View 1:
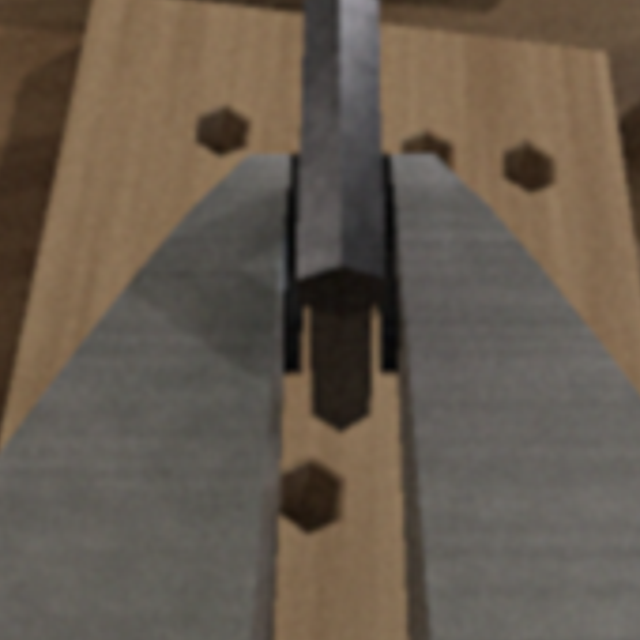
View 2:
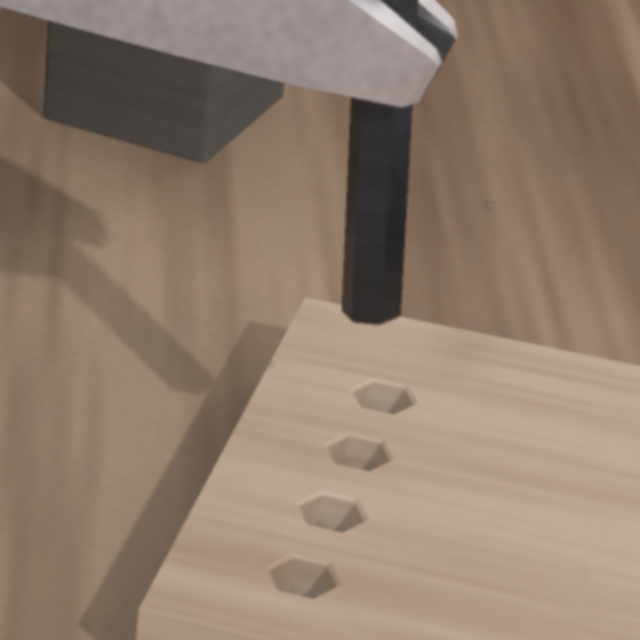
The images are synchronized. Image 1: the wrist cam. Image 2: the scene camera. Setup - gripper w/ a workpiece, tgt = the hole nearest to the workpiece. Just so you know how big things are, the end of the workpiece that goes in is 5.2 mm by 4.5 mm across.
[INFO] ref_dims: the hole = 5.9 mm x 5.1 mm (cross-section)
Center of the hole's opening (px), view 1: (310, 495)
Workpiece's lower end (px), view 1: (341, 399)
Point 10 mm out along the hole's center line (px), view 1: (327, 423)
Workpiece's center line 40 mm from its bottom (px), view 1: (341, 77)
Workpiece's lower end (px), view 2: (370, 316)
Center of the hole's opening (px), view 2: (358, 451)
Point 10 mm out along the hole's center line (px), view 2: (372, 356)
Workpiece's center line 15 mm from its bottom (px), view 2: (379, 149)
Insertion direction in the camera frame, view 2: [-0.02, 0.81, 0.58]
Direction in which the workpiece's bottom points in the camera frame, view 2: [0.03, 0.90, 0.43]
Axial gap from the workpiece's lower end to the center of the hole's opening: 14.2 mm
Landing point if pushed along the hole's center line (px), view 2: (351, 452)
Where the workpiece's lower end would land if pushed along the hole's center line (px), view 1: (315, 503)
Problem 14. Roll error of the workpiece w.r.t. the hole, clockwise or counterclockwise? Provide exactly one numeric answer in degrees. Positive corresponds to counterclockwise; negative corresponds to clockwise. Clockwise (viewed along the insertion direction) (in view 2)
2
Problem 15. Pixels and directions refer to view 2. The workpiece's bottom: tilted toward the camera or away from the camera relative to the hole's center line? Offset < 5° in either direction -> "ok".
Toward
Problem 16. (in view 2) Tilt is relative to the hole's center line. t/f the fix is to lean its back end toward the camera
true
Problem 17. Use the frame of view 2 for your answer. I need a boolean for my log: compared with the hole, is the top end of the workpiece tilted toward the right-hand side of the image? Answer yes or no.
no
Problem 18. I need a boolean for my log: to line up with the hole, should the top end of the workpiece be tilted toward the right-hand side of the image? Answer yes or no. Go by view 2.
yes
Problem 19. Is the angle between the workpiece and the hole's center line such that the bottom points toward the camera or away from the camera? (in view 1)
Away
